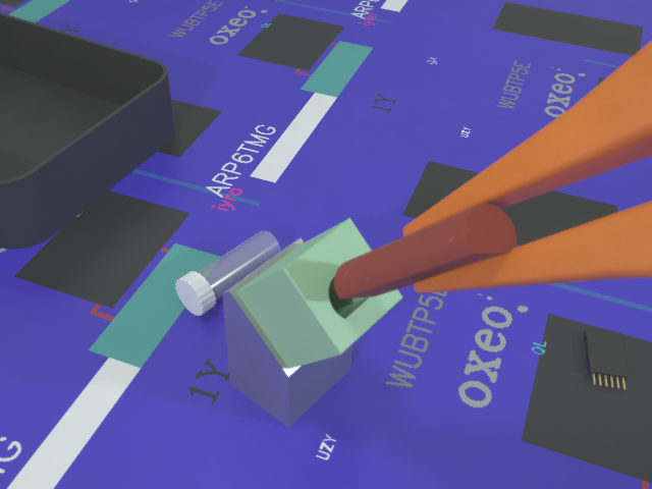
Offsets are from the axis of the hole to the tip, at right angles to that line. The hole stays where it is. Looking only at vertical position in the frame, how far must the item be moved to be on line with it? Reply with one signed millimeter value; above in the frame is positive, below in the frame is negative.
-3.0 mm

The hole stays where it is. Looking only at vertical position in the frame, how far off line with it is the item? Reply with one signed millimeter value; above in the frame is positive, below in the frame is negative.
+3.0 mm

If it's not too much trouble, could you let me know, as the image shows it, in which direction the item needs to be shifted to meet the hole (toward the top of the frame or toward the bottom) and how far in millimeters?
Toward the bottom of the frame, 3.0 mm

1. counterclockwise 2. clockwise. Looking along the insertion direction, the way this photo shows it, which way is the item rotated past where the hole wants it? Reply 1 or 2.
2

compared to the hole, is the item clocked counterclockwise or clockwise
clockwise

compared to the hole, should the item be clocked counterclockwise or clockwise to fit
counterclockwise

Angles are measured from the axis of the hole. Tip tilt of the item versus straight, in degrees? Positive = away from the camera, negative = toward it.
+5°

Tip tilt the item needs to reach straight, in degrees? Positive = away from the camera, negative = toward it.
-5°

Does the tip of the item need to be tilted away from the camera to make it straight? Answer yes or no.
no

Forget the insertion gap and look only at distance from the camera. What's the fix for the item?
Move it away from the camera.

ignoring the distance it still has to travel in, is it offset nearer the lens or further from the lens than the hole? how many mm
nearer the lens, 1.3 mm

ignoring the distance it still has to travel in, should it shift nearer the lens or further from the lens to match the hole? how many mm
further from the lens, 1.3 mm
